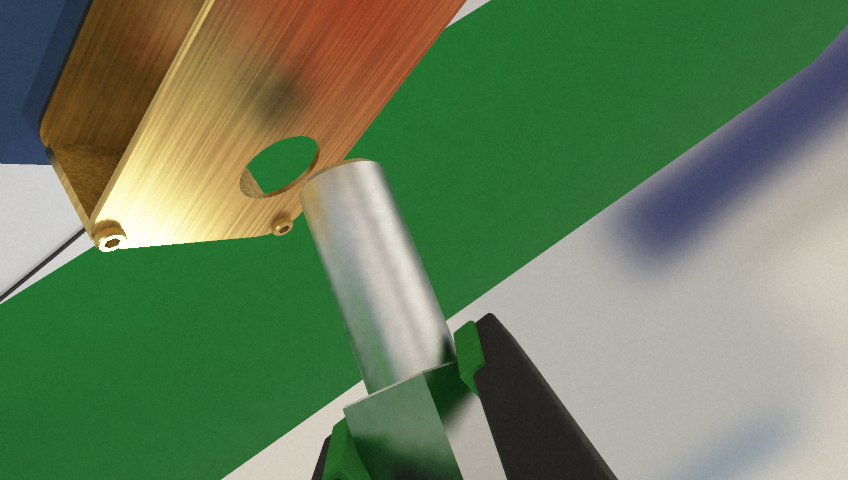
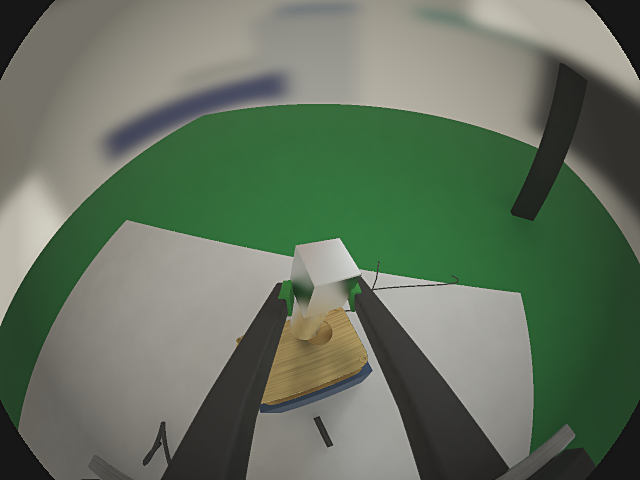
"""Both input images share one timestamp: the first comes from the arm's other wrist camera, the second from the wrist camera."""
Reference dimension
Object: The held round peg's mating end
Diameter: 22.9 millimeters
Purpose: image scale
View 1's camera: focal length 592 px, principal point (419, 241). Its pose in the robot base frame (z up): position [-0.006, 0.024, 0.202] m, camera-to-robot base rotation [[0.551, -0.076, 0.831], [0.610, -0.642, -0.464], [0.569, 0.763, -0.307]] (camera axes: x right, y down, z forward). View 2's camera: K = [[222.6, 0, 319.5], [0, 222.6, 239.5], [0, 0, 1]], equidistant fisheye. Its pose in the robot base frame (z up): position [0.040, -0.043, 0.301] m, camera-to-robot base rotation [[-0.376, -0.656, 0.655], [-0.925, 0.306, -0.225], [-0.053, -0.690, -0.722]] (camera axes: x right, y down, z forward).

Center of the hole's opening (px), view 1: (280, 168)
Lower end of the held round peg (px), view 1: (339, 177)
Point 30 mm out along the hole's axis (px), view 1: (341, 256)
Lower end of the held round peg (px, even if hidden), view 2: (303, 327)
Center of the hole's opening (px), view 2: (318, 332)
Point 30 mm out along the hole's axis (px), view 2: (316, 318)
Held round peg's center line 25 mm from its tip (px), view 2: (308, 314)
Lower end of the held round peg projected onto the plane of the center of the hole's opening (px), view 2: (305, 332)
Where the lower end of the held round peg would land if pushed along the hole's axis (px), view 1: (312, 140)
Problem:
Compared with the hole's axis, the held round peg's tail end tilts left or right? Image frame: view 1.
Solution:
Left
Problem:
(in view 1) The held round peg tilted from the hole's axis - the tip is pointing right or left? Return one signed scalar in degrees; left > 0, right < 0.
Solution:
-14
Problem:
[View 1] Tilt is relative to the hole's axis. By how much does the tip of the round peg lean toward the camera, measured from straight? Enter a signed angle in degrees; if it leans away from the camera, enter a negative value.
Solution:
4°
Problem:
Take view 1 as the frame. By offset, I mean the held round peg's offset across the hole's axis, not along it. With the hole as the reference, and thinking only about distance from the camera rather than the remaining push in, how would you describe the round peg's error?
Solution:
Closer to the camera than the target
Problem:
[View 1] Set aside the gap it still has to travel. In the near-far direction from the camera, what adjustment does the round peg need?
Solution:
Move it farther from the camera.
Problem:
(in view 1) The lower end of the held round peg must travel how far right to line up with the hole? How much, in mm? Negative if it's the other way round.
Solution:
-11.0
